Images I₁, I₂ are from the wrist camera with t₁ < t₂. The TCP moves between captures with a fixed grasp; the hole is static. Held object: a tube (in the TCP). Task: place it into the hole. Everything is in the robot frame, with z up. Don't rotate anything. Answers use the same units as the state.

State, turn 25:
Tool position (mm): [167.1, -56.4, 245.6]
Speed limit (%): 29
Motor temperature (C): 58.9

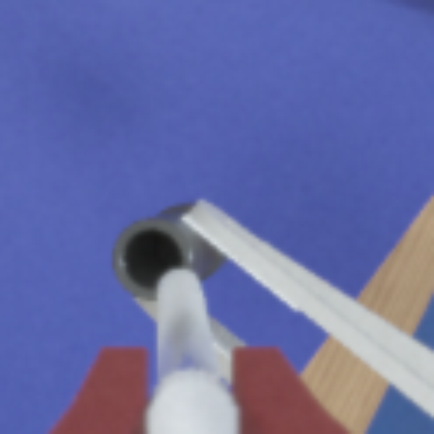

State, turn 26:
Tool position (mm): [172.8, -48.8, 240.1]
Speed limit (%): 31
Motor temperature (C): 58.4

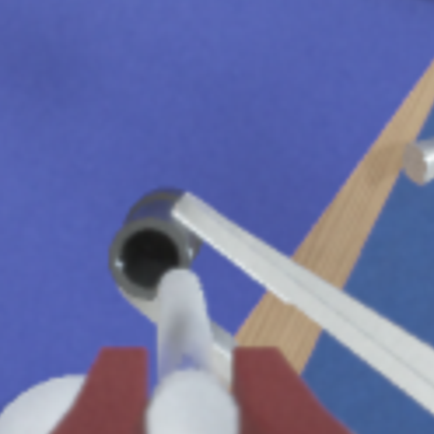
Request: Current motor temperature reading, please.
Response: 58.4 C
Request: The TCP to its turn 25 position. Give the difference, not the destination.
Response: [-5.7, -7.6, 5.5]
